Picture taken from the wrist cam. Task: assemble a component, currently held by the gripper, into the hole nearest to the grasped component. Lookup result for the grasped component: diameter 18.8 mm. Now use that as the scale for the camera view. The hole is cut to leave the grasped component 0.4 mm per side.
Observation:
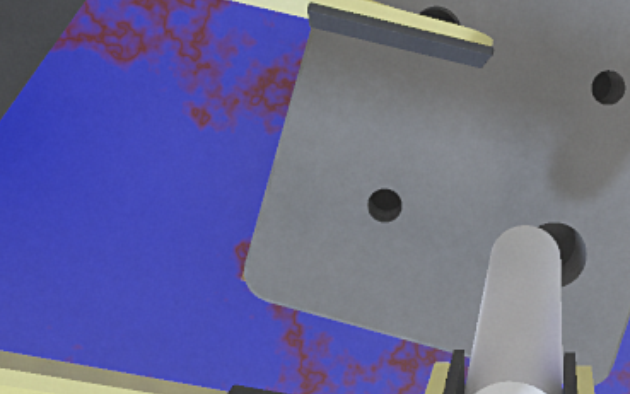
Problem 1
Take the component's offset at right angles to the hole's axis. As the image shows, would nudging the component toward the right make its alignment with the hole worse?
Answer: No
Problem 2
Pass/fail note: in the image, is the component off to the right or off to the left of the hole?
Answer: Off to the left
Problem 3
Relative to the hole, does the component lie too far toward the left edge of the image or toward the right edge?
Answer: It lies too far toward the left edge.
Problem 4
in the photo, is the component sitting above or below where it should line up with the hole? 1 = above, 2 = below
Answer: 1
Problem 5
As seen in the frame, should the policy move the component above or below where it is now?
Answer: Below
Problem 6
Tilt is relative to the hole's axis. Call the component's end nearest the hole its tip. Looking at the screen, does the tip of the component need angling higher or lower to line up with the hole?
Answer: Lower
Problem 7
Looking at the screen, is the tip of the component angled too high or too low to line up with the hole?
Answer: Too high
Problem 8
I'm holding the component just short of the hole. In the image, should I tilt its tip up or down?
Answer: Down
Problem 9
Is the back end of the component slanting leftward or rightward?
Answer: It slants leftward.
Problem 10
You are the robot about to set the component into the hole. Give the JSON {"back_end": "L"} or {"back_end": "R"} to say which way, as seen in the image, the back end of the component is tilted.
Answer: {"back_end": "L"}
